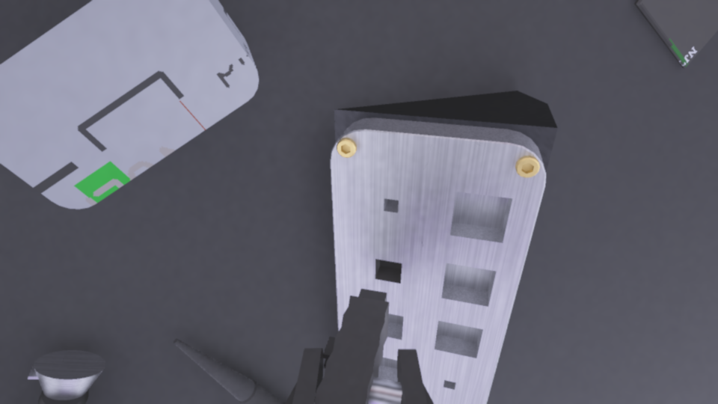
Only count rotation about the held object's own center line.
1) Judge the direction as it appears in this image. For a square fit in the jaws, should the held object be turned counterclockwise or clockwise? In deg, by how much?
0 degrees
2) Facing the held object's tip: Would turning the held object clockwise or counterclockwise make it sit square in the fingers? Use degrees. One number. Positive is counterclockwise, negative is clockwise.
0
